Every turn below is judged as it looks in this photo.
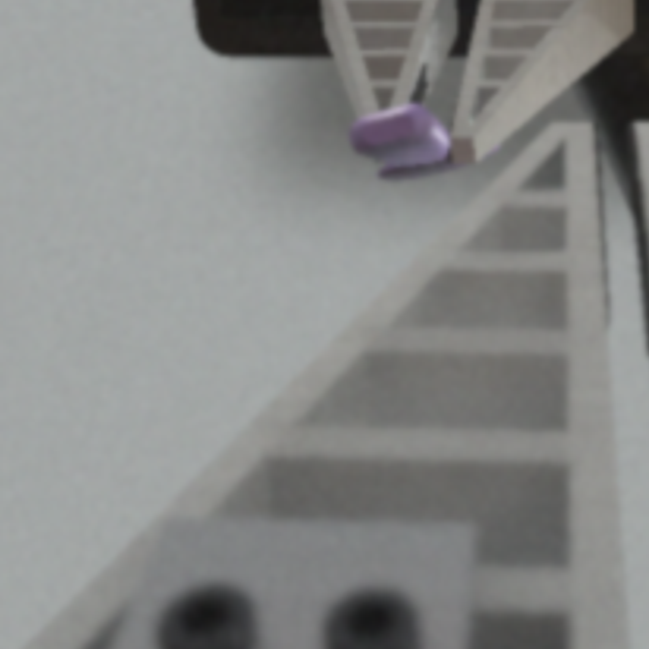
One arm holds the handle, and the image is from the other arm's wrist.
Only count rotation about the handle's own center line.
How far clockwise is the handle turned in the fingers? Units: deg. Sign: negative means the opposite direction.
-16
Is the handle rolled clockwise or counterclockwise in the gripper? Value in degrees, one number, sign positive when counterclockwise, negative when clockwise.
16
